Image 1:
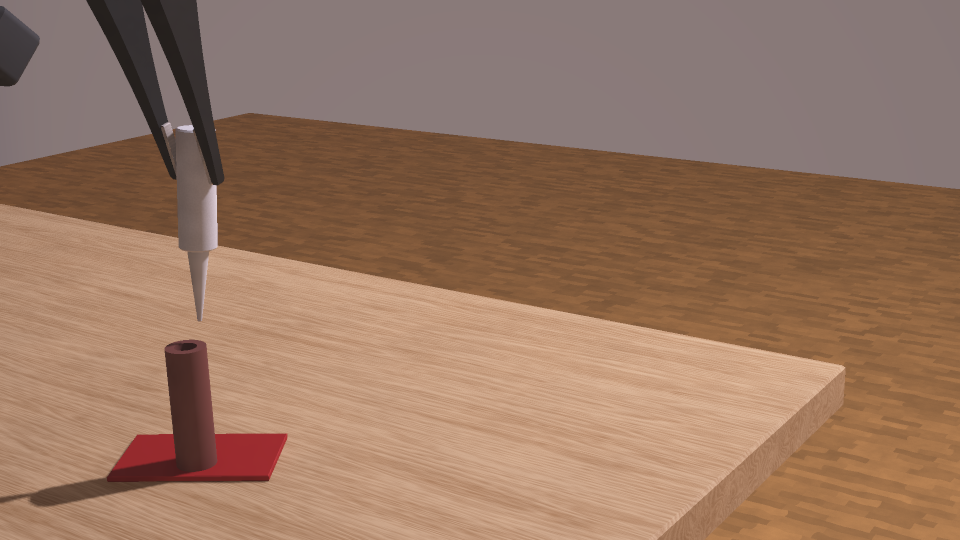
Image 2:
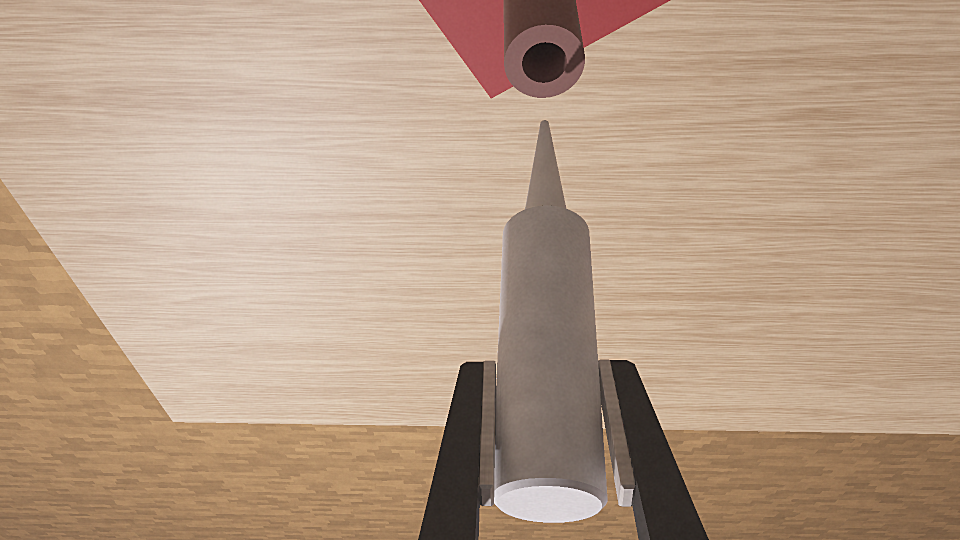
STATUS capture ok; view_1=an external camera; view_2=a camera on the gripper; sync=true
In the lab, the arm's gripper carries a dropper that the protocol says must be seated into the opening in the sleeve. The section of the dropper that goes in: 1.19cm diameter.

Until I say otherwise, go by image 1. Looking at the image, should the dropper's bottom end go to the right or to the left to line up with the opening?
left

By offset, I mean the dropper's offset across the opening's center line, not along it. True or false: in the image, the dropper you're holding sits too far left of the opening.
False

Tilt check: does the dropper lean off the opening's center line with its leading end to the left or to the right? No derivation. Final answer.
left

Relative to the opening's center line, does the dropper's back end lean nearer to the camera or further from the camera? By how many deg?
further, 0.8°

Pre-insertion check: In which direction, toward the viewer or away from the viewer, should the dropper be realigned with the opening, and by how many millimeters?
Toward the viewer, 8.1 mm
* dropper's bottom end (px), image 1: (199, 320)
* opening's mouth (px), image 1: (185, 346)
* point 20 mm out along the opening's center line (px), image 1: (182, 311)
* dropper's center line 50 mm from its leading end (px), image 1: (197, 230)
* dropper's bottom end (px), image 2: (544, 123)
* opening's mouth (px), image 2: (544, 63)
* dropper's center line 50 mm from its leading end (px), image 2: (546, 263)
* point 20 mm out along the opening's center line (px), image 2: (547, 104)
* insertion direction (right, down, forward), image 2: [0.02, -0.74, 0.67]
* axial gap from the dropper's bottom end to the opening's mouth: 11.1 mm
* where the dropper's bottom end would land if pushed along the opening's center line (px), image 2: (542, 100)
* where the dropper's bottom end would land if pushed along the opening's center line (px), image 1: (201, 340)

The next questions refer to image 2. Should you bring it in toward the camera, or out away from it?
In toward the camera

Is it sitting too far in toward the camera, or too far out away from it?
Too far out away from it

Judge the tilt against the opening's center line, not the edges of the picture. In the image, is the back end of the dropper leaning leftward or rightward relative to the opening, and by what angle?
Leftward, 2.4°
